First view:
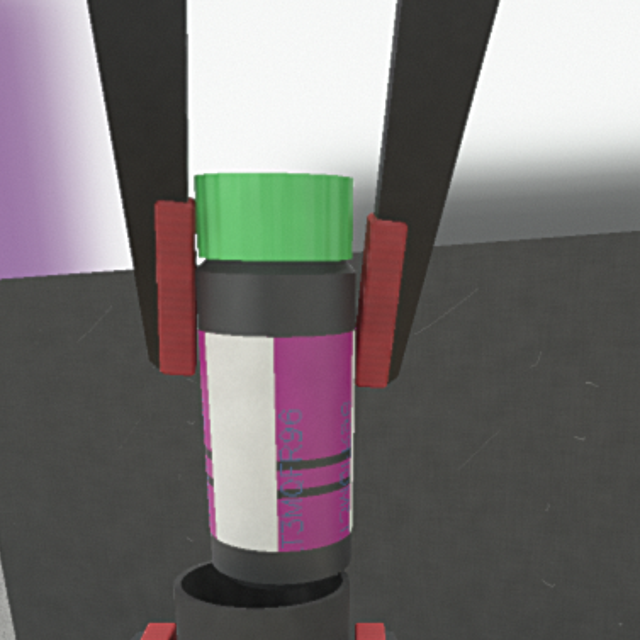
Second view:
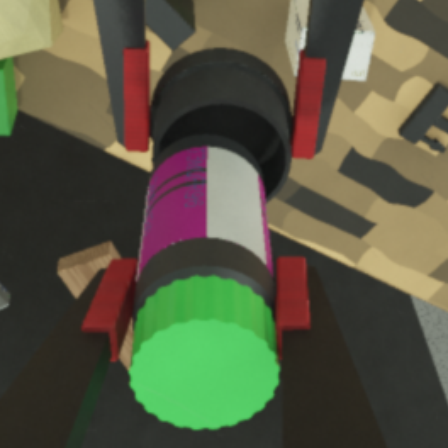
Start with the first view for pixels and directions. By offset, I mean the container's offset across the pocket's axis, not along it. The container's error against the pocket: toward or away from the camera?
Away
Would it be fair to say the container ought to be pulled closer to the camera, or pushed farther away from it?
pulled
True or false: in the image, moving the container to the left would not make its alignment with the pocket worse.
True
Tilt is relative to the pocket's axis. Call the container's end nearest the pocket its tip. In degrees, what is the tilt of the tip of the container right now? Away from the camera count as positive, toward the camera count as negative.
+4°
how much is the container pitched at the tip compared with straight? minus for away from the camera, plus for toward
-4°
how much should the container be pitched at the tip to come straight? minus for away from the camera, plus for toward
+4°
